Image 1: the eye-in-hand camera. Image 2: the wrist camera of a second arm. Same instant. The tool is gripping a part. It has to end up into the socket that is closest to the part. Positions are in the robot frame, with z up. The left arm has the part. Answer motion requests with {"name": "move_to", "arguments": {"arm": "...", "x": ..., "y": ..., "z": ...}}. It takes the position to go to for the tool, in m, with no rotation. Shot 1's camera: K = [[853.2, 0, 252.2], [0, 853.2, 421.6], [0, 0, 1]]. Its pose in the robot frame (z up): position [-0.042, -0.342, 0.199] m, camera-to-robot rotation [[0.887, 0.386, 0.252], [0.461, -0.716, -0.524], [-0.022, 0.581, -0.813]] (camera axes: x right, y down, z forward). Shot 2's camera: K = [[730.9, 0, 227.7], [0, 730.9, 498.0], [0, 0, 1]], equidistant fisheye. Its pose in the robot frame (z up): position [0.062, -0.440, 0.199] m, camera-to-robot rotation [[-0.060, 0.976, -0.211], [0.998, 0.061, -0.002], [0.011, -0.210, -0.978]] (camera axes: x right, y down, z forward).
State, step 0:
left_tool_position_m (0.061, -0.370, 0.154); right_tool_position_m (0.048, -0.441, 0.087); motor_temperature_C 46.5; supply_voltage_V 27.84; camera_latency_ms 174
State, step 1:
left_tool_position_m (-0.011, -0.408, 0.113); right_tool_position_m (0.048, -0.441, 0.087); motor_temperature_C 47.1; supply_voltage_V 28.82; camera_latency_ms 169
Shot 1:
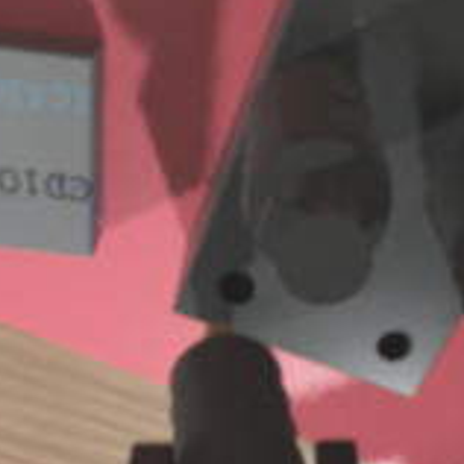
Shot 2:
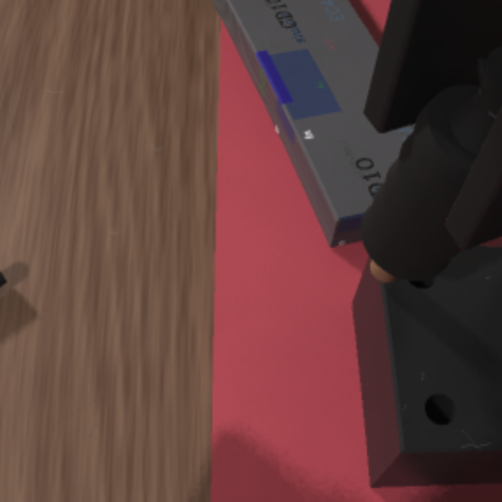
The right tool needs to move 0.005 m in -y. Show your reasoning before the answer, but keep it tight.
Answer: Now at (0.048, -0.441, 0.087)
Move by (0.000, -0.005, 0.000)
x: 0.048 + 0.000 = 0.048
y: -0.441 - 0.005 = -0.446
z: 0.087 + 0.000 = 0.087
Final answer: {"name": "move_to", "arguments": {"arm": "right", "x": 0.048, "y": -0.446, "z": 0.087}}

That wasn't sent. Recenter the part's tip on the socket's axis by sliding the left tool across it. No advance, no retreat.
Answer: {"name": "move_to", "arguments": {"arm": "left", "x": -0.012, "y": -0.400, "z": 0.113}}
